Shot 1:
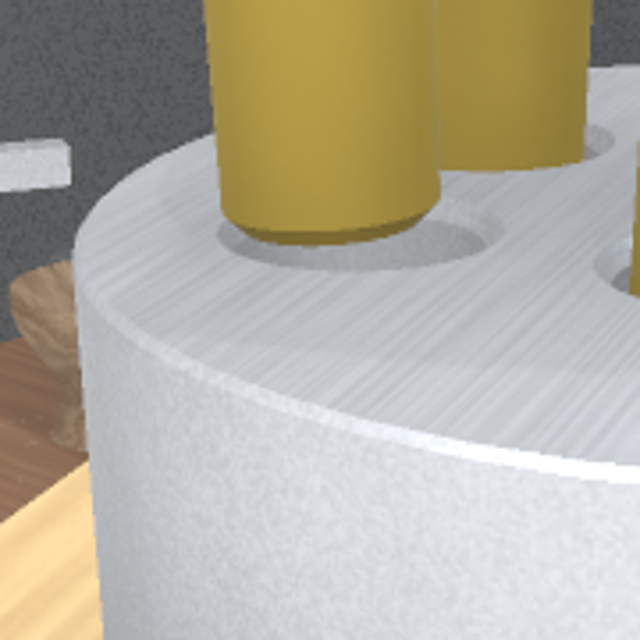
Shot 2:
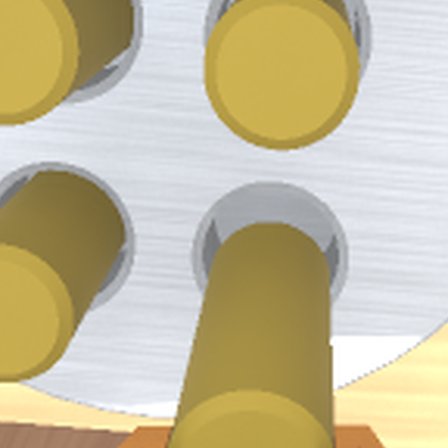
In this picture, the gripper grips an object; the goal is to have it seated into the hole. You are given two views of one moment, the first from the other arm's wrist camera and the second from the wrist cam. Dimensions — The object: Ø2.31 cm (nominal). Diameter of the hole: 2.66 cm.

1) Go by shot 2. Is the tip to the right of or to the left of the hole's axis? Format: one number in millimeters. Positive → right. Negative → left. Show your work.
Tip at (270, 276), hole at (270, 259)
Gap along the axis ≈ 0.6 mm
Pushed straight in, it lands at (270, 275)
Its miss has a component of 2.0 px right
Scale that way ≈ 5.17 px/mm
Offset = 2.0 / 5.17 = 0.4 mm
=> 0.4
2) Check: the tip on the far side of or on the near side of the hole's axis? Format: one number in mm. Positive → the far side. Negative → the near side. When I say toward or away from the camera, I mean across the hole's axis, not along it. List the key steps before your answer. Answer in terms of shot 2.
Shot 2: tip at (270, 276), hole at (270, 259)
Shot 1: tip at (331, 221), hole at (360, 229)
Let g be the gap along the axis, d the offset away from shot 2's camera, and s the offset to the right in shot 2
s ≈ 0.4 mm
In shot 2 it looks 3.2 mm out along the axis: 0.27 g + 0.96 d = 3.2
In shot 1 it looks 0.8 mm out along the axis: 0.96 g + 0.11 d - 0.24 s = 0.8
Solving: g = 0.6 mm, d = 3.2 mm
=> 3.2
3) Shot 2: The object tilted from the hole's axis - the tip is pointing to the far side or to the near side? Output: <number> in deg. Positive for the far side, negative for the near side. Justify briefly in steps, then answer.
If it were straight, the object would be seen about 16° from end-on
It's seen about 19° from end-on
Its back end leans 19 - 16 = 3° to the far side, so its tip points to the near side
=> -3
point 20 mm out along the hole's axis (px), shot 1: (359, 27)
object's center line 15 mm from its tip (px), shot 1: (323, 72)
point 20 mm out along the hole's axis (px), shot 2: (266, 289)
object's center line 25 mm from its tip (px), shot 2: (265, 322)
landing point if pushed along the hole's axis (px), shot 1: (331, 227)
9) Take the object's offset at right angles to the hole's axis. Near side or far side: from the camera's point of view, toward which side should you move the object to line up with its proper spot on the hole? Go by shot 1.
Near side
